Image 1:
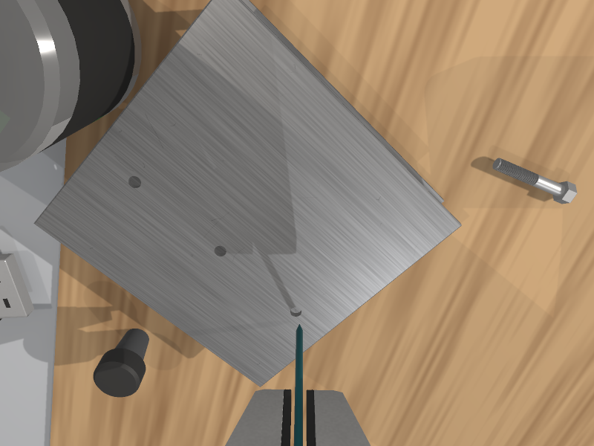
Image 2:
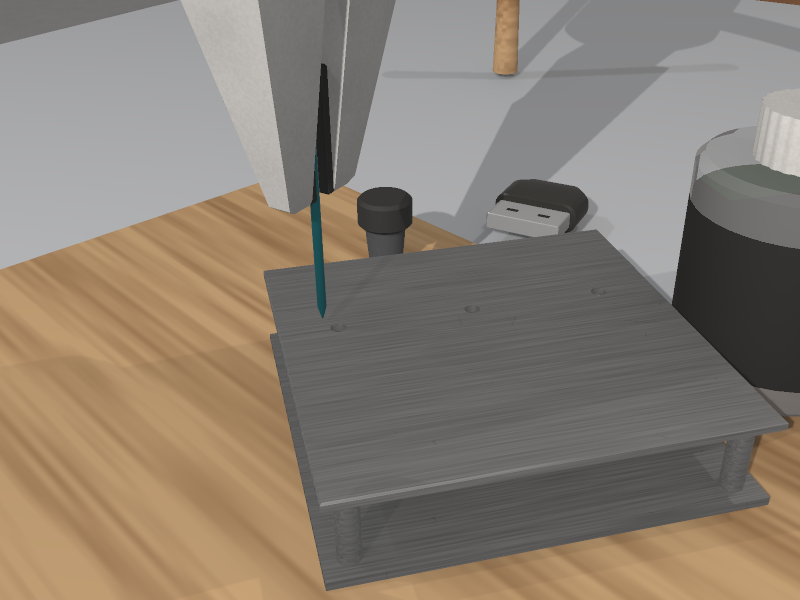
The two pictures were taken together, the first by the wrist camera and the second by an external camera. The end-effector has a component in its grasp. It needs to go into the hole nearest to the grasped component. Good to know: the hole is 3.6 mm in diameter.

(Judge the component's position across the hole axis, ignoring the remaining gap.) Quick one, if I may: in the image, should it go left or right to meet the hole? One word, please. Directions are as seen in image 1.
left

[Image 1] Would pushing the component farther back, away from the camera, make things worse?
Yes

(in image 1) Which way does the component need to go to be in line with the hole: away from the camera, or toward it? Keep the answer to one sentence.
It needs to go toward the camera.
